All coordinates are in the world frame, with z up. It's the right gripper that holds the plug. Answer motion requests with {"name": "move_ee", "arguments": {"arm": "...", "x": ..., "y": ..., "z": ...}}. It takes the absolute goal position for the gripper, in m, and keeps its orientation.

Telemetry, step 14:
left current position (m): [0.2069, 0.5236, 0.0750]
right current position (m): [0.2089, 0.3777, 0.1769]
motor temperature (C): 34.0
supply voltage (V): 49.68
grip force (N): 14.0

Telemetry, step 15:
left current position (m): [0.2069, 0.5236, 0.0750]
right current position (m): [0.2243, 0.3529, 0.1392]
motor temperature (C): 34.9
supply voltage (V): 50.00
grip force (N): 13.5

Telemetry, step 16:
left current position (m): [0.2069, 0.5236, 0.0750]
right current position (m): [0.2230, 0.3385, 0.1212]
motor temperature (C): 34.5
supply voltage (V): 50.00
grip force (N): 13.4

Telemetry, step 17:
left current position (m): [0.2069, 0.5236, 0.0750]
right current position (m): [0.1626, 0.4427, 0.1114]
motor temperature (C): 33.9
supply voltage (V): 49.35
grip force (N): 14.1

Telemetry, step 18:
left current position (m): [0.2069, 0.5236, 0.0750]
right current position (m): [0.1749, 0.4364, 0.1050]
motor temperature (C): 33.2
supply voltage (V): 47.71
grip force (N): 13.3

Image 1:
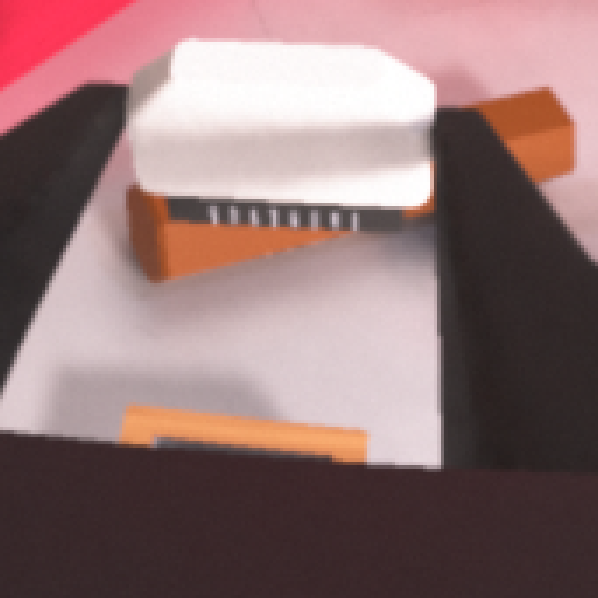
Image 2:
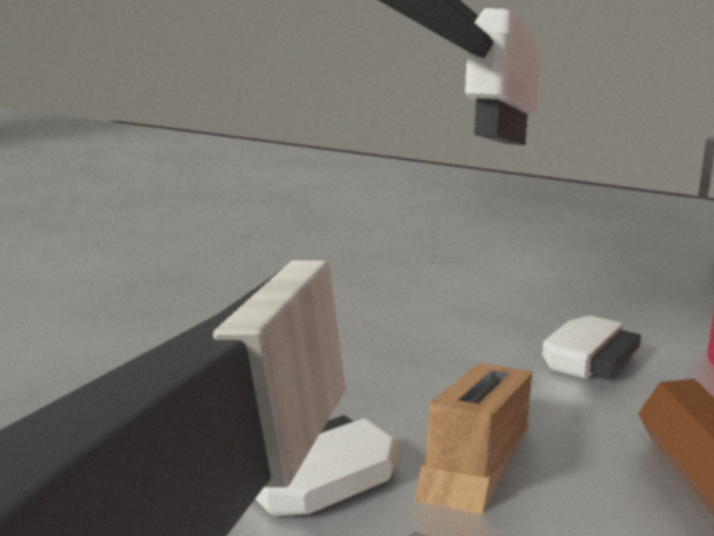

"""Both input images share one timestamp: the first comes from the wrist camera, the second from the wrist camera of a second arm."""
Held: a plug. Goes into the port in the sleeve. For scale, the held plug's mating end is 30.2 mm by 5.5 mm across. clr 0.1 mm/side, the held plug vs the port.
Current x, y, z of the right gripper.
[0.1749, 0.4364, 0.1050]
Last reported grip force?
13.3 N
